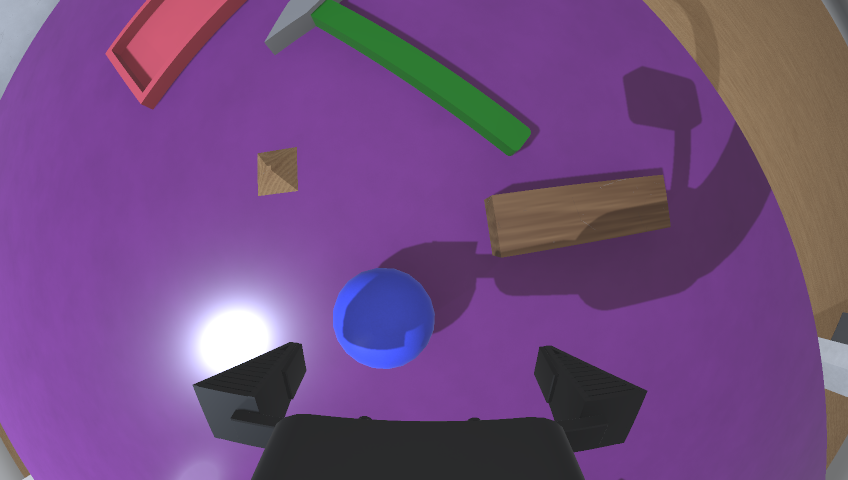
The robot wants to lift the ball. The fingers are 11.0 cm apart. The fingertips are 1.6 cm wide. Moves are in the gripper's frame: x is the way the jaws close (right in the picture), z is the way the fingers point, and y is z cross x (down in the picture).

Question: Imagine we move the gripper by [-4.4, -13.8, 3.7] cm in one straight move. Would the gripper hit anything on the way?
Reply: No.

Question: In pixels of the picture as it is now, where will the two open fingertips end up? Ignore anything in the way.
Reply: [235, 73] and [446, 60]

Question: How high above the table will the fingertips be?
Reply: 8.1 cm

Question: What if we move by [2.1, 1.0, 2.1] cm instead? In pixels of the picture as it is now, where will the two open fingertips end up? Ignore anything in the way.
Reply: [356, 352] and [558, 351]

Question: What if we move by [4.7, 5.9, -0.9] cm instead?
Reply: [404, 457] and [596, 442]

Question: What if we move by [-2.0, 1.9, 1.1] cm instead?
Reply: [280, 370] and [487, 379]

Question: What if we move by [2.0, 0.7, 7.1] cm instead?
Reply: [366, 307] and [532, 307]

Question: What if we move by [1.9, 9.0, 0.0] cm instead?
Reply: [360, 473] and [537, 469]

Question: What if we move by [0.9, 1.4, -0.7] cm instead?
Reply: [321, 389] and [551, 389]

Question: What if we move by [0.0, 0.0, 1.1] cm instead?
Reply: [310, 344] and [530, 347]

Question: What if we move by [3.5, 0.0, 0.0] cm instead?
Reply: [376, 361] and [599, 354]
